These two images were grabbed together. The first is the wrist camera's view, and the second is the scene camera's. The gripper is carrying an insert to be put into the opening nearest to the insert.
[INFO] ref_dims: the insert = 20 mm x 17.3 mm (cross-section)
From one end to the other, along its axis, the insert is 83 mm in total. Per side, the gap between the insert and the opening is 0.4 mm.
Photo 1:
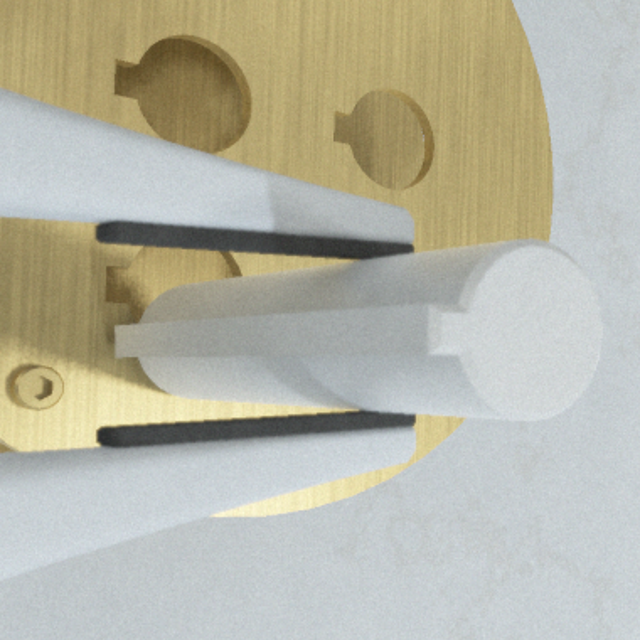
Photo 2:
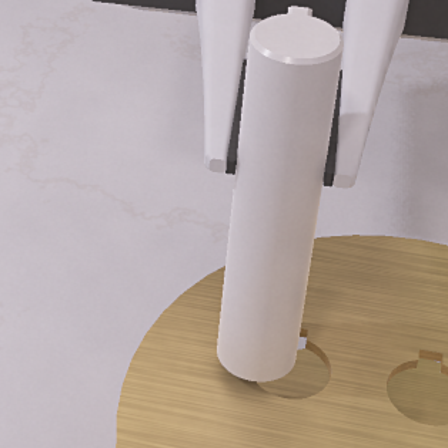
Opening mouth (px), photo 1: (187, 290)
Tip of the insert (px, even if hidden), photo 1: (195, 341)
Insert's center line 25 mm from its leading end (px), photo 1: (268, 338)
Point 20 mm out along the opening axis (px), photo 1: (255, 284)
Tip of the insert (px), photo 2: (255, 355)
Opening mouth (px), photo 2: (290, 366)
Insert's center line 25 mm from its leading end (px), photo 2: (266, 270)
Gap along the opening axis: 2.1 mm
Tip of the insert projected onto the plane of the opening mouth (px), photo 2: (255, 361)
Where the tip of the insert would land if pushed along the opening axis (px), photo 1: (188, 341)
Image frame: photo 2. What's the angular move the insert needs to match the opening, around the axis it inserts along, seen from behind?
3 degrees clockwise
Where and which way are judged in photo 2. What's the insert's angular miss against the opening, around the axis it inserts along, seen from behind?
3 degrees counterclockwise
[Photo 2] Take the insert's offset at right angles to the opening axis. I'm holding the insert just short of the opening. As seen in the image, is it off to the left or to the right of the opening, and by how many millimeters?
To the left, 7.7 mm
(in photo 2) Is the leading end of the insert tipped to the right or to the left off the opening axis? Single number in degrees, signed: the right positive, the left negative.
0
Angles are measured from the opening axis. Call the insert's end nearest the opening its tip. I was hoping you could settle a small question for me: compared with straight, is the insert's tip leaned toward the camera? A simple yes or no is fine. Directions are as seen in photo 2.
Yes
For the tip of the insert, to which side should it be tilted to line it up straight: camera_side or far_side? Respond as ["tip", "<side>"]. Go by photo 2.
["tip", "far_side"]
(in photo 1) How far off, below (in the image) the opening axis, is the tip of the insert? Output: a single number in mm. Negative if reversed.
7.7
